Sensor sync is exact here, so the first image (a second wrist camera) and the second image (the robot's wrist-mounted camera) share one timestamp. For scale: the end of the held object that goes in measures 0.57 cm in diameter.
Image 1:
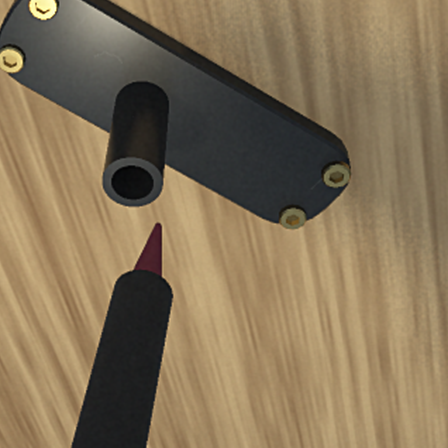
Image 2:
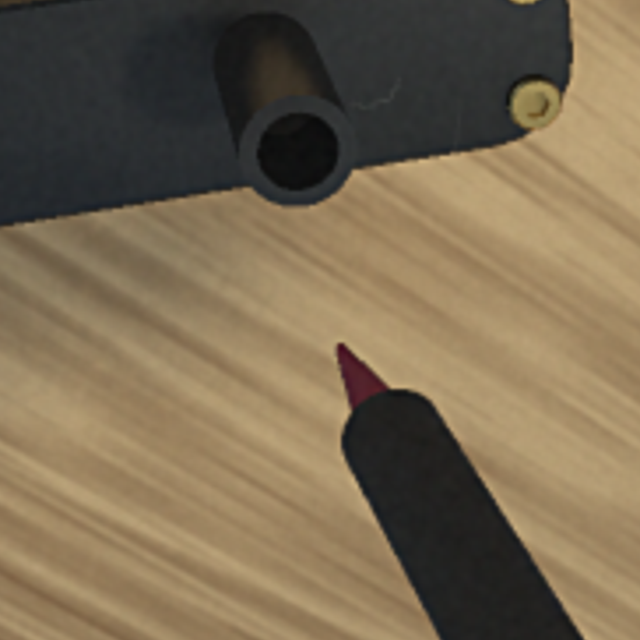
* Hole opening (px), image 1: (132, 182)
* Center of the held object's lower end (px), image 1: (158, 225)
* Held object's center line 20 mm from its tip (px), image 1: (141, 300)
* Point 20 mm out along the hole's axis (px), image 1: (124, 247)
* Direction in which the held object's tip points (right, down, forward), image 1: [0.24, -0.55, 0.80]
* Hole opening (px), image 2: (298, 151)
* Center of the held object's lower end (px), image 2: (340, 348)
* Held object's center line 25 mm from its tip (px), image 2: (413, 472)
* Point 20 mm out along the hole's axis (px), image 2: (325, 223)
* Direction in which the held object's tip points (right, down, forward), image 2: [-0.24, -0.37, 0.90]
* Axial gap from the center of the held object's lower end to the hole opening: 24.3 mm
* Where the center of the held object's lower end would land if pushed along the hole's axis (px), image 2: (307, 250)
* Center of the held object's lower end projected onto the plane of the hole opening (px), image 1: (164, 146)
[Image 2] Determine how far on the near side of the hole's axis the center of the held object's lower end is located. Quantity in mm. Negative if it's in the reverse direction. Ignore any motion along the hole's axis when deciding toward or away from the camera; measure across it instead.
-10.8
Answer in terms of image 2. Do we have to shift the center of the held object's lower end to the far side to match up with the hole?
No
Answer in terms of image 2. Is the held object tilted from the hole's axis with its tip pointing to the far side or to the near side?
Near side
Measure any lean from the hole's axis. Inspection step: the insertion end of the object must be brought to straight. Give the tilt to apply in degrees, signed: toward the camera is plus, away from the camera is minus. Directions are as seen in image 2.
-2°
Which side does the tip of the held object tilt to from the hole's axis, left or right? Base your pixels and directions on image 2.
Left
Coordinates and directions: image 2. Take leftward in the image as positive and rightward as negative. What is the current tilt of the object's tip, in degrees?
6°
